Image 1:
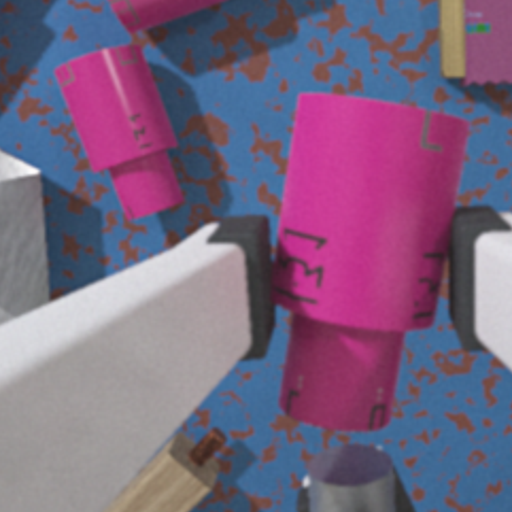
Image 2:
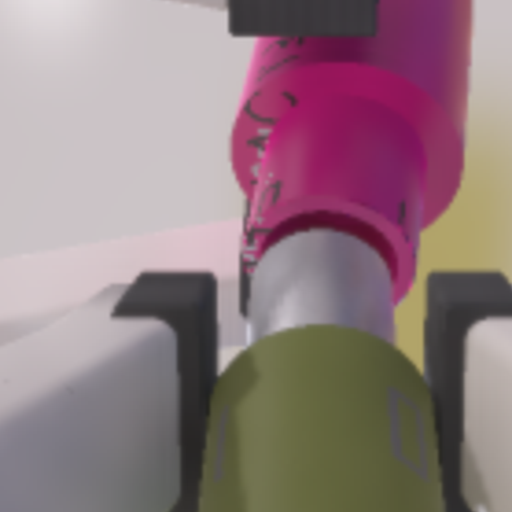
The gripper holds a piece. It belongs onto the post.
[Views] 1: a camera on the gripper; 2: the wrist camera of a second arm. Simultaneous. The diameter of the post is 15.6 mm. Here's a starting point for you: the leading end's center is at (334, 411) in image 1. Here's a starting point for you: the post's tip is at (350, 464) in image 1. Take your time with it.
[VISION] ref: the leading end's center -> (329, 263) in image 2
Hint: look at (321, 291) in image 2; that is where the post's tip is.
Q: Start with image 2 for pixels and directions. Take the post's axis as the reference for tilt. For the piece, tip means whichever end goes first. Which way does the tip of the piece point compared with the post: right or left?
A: Left
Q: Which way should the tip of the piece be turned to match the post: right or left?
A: Right
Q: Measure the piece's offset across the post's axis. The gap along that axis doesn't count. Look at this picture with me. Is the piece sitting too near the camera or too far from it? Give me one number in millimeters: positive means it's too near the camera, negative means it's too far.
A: -2.5 mm
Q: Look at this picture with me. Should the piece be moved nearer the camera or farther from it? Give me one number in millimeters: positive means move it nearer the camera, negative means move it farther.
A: +2.5 mm
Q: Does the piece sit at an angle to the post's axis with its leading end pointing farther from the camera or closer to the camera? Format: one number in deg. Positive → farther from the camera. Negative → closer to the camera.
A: 11.8
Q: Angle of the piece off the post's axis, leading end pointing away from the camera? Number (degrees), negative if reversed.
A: 11.8
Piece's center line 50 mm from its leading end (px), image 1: (380, 135)
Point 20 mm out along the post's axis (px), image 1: (345, 361)
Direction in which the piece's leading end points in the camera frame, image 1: [-0.16, 0.98, 0.11]
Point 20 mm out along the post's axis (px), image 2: (321, 204)
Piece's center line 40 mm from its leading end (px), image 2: (361, 66)
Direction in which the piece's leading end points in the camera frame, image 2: [-0.11, 0.73, -0.68]
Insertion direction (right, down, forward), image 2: [0.00, 0.58, -0.82]
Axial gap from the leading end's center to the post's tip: 10.0 mm
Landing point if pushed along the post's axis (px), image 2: (329, 310)
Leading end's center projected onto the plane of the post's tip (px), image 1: (336, 462)
